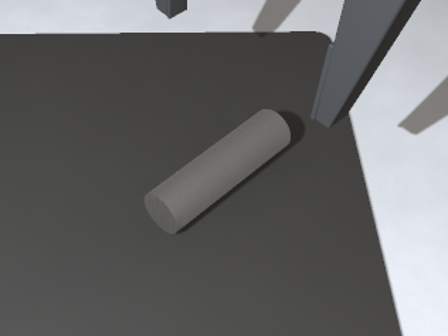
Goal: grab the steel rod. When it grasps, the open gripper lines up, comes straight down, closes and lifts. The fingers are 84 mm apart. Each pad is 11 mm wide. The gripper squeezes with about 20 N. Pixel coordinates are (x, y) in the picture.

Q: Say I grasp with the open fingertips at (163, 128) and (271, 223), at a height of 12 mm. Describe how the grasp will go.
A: It's held firmly, and lifts cleanly.
